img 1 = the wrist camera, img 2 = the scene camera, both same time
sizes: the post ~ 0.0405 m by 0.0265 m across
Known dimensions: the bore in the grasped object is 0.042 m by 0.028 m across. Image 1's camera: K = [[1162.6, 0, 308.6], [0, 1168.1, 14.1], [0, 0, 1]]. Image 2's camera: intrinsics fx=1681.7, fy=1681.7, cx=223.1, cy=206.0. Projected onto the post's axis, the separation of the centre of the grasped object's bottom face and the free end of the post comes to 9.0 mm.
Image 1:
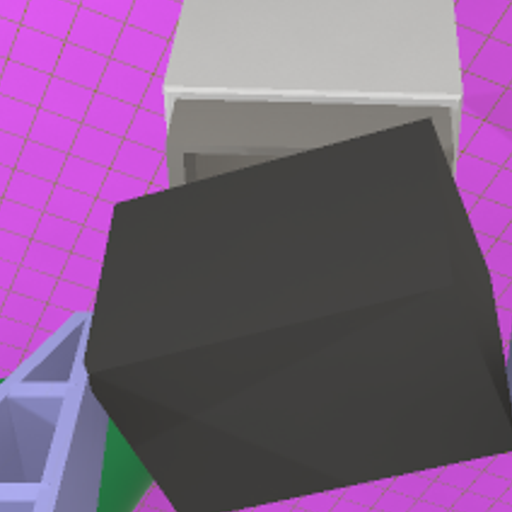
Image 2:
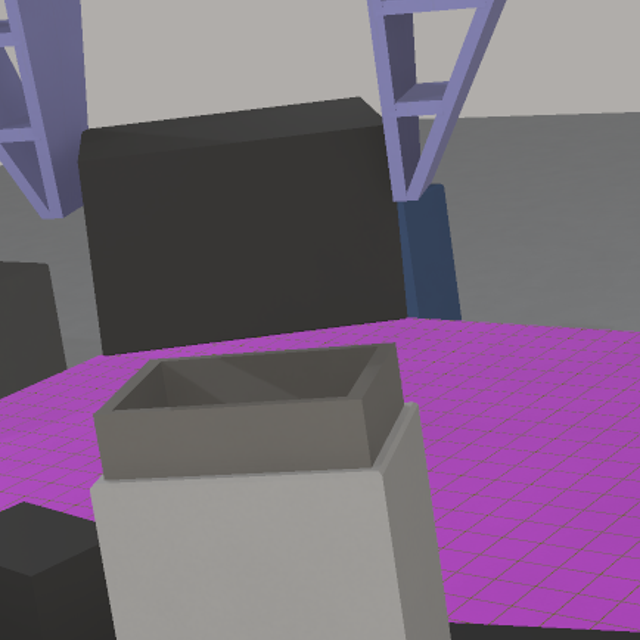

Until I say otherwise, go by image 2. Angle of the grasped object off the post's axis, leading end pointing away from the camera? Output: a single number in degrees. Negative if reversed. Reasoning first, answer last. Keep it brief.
If it were straight, the grasped object would be seen about 76° from end-on
It's seen about 75° from end-on
Its back end leans 76 - 75 = 1° closer to the camera, so its leading end points farther from the camera
Final answer: 1
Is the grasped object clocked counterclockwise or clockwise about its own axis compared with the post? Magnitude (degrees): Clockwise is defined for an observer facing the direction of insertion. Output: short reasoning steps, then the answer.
Across its leading end, its midline runs from [103, 329] to [391, 293]
Matched to the post, that would run from [112, 315] to [390, 306]
So it's rolled about 20° counterclockwise
Final answer: counterclockwise, 20°
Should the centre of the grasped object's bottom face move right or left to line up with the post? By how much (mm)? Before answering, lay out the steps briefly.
Leading end at [248, 311], post at [247, 377]
Gap along the axis ≈ 9.0 mm
Pushed straight on, it lands at [256, 367]
Its miss has a component of 10.4 px right
Scale that way ≈ 6.59 px/mm
Offset = 10.4 / 6.59 = 1.6 mm
Final answer: left, 1.6 mm
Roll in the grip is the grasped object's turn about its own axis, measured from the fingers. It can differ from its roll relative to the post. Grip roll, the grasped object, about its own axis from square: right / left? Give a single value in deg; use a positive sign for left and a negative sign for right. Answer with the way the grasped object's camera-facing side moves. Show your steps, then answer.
Across its leading end, its midline runs from [103, 329] to [391, 293]
Square in the fingers, that would run from [112, 315] to [390, 306]
So it's rolled about 20° right
Final answer: -20
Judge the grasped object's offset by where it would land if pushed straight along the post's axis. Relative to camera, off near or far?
Far
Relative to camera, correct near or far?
Near
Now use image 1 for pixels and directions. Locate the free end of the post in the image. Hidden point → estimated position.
[309, 217]
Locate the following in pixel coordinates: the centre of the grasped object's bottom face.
[306, 238]
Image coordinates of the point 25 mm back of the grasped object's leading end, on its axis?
[306, 388]
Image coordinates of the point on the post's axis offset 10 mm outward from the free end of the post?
[305, 268]
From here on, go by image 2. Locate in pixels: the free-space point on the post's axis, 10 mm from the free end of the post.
[237, 314]
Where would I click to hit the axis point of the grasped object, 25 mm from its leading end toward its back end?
[230, 150]
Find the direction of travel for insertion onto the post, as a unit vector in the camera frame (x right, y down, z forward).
[0.15, 0.97, 0.19]
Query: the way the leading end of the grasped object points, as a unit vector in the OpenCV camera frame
[0.11, 0.97, 0.20]
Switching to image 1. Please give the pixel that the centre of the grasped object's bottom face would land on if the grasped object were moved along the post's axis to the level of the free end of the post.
[309, 193]
